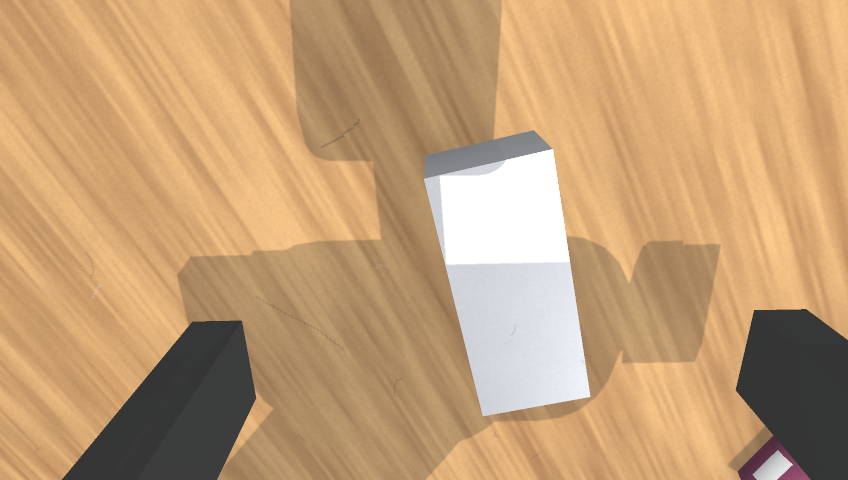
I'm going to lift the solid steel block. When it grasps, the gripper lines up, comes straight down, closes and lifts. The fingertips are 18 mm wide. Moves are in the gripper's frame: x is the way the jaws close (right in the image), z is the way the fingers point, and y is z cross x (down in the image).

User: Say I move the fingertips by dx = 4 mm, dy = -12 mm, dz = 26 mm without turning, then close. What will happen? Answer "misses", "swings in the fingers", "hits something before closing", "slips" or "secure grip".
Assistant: secure grip

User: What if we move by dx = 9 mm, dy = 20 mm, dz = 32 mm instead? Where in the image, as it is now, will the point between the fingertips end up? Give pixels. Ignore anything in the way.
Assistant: [512, 346]

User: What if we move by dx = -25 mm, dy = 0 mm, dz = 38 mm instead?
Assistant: [381, 269]

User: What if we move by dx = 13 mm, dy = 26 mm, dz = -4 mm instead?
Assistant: [556, 470]

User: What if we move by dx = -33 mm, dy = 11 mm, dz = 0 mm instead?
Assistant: [328, 403]

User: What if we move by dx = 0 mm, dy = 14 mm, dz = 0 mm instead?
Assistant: [491, 409]
